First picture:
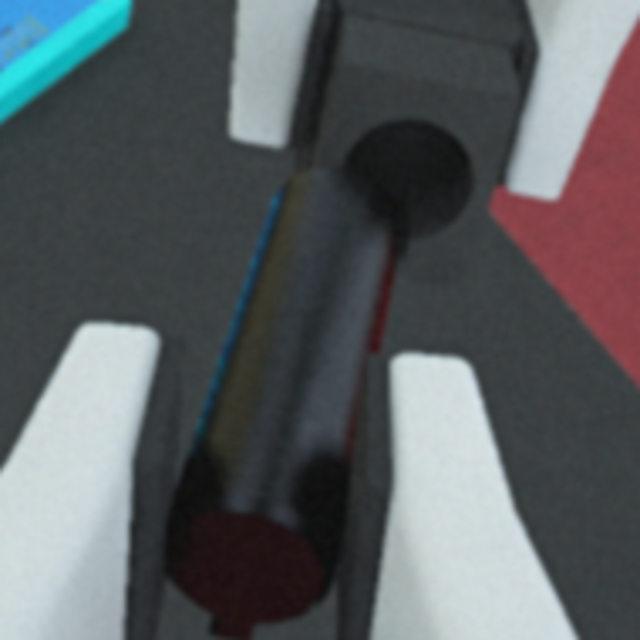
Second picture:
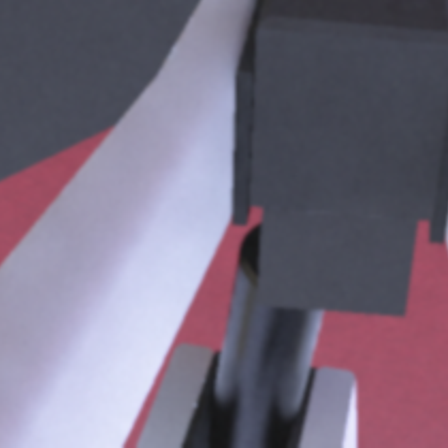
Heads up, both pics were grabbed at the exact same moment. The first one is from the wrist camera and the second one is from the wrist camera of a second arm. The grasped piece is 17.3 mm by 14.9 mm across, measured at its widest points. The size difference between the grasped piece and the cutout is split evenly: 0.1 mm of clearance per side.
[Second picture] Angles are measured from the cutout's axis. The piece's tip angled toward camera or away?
toward
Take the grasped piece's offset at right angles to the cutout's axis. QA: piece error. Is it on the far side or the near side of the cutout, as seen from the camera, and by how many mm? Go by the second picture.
Far side, 4 mm
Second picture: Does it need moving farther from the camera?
No.
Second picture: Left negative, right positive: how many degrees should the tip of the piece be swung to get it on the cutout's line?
-6°
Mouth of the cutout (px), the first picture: [407, 180]
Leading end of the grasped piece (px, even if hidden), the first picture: [337, 220]
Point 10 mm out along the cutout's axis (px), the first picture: [409, 219]
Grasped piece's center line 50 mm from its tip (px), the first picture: [250, 543]
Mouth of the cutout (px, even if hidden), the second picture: [336, 246]
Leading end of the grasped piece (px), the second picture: [288, 252]
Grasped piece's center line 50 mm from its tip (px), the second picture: [250, 429]
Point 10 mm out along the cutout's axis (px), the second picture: [331, 297]
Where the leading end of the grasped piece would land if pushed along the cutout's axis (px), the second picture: [290, 223]
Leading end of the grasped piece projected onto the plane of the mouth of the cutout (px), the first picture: [338, 199]
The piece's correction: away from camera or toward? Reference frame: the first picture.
Toward the camera.
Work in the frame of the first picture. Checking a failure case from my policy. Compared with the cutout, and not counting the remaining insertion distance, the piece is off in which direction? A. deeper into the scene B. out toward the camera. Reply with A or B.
A
